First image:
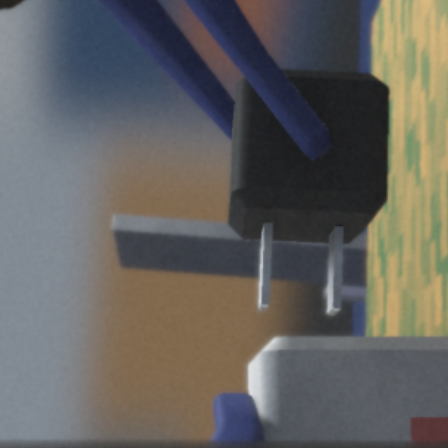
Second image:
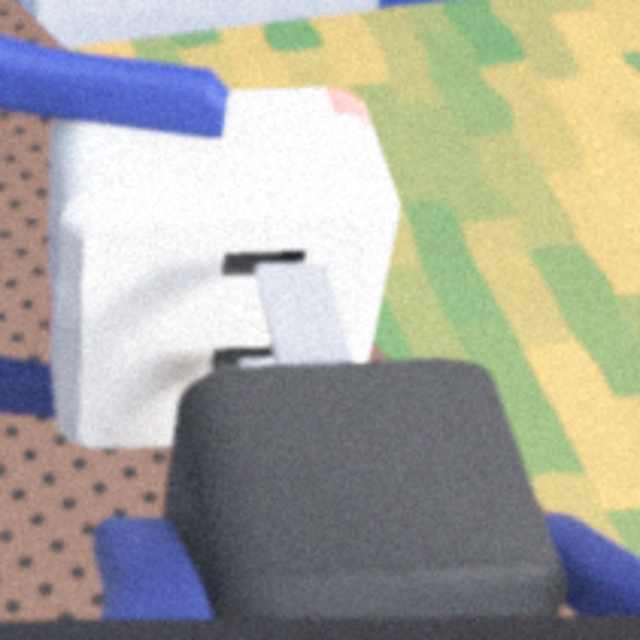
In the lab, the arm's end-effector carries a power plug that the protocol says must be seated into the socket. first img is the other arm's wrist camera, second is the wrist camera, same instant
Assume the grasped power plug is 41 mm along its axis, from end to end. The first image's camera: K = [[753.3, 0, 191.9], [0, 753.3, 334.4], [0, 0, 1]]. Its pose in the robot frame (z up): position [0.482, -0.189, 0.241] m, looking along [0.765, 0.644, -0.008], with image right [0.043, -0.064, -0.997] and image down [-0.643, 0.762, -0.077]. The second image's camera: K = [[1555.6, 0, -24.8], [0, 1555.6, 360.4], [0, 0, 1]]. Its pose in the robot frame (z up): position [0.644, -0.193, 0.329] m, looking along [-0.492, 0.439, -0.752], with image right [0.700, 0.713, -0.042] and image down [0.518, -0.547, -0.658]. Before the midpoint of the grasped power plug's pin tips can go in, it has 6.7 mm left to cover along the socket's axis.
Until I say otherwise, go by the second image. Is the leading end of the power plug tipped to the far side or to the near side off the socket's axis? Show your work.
If it were straight, the power plug would be seen about 44° from end-on
It's seen about 48° from end-on
Its back end leans 48 - 44 = 4° to the far side, so its leading end points to the near side
Answer: Near side
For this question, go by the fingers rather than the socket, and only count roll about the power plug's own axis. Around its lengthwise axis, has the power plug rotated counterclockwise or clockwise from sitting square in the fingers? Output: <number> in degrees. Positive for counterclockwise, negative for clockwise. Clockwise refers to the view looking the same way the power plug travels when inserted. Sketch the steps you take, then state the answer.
Across its leading end, its midline runs from (246, 316) to (313, 313)
Square in the fingers, that would run from (246, 316) to (313, 313)
So it's rolled about 0°
Answer: 0
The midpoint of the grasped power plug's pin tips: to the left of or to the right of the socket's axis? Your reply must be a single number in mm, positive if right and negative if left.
2.0
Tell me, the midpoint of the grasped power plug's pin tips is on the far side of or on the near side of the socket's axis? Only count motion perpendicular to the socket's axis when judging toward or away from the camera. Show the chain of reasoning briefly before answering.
The second image: leading end at (280, 315), socket at (257, 311)
The first image: leading end at (298, 311), socket at (331, 348)
Let g be the gap along the axis, d the offset away from the second image's camera, and s the offset to the right in the second image
s ≈ 2.0 mm
In the second image it looks 0.8 mm out along the axis: 0.69 g + 0.72 d - 0.01 s = 0.8
In the first image it looks 6.7 mm out along the axis: 0.99 g - 0.05 d - 0.09 s = 6.7
Solving: g = 6.7 mm, d = -5.3 mm
Answer: Near side
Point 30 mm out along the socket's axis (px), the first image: (328, 186)
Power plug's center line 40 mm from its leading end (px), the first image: (306, 102)
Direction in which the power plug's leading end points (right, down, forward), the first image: [-0.05, 0.99, -0.14]
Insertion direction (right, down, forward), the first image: [0.00, 0.99, -0.12]
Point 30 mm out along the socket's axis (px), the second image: (311, 548)
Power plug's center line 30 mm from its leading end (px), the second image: (345, 581)
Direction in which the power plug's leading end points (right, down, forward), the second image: [-0.04, -0.74, 0.68]
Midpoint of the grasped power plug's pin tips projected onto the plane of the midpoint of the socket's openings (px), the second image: (268, 268)
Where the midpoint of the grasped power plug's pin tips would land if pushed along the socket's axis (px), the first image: (299, 348)
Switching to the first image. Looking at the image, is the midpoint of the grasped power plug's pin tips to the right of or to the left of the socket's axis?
Left
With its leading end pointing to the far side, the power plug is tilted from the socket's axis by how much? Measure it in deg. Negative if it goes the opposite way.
-1
